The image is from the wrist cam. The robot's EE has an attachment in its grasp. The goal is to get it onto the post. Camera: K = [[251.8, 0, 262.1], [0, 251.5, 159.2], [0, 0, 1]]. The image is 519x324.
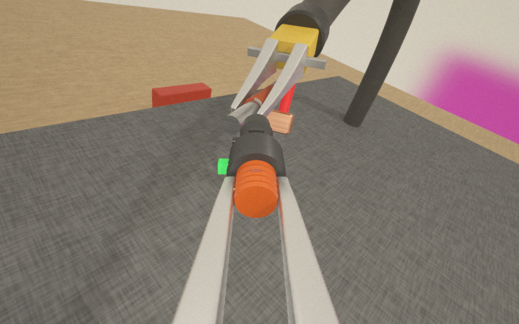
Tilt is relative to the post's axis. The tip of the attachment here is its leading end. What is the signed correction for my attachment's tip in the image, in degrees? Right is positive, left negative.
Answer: 19°
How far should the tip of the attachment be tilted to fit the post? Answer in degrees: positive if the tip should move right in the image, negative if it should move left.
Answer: +19°
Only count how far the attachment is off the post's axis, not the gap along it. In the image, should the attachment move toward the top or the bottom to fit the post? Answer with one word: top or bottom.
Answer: bottom
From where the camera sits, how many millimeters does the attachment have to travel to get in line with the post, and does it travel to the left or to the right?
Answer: 20.0 mm, to the left
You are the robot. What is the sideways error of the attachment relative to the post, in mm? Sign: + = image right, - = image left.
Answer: +20.0 mm
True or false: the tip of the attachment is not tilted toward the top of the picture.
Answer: False
